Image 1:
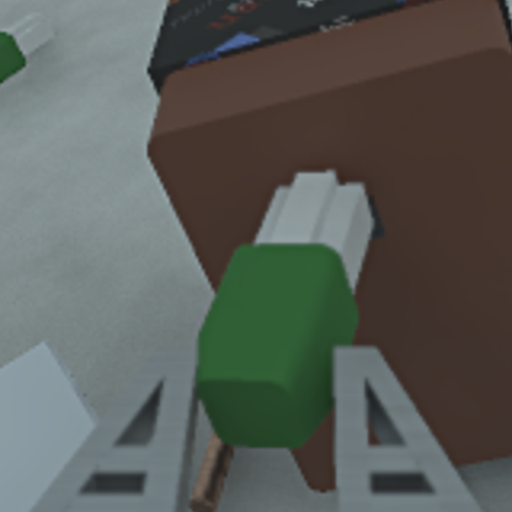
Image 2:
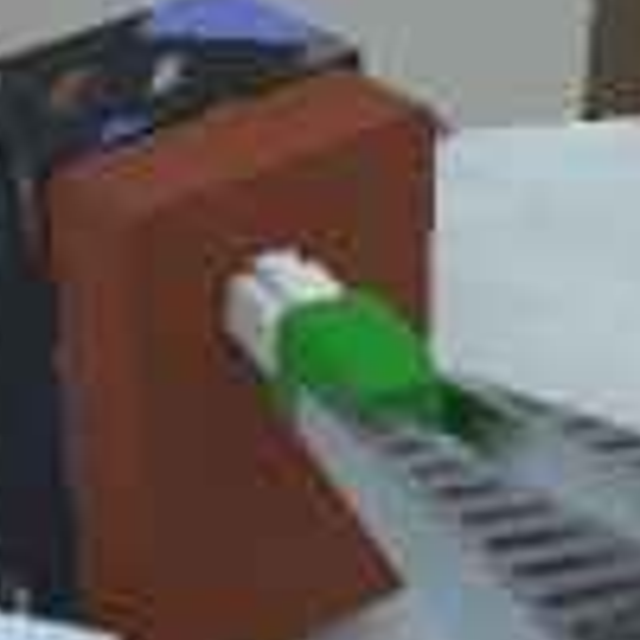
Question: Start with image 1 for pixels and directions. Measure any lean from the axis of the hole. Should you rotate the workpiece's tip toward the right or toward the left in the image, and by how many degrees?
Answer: Toward the left, 13°
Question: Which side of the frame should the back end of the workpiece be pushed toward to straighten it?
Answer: Right
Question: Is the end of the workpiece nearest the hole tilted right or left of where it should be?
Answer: right
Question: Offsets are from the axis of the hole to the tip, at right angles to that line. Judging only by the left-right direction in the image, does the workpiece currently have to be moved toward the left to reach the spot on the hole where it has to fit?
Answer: No
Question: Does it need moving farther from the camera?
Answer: Yes.
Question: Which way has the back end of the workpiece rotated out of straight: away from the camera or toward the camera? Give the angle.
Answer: Away from the camera, 4°
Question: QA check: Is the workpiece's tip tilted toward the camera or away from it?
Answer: The tip is tilted 4° toward the camera.
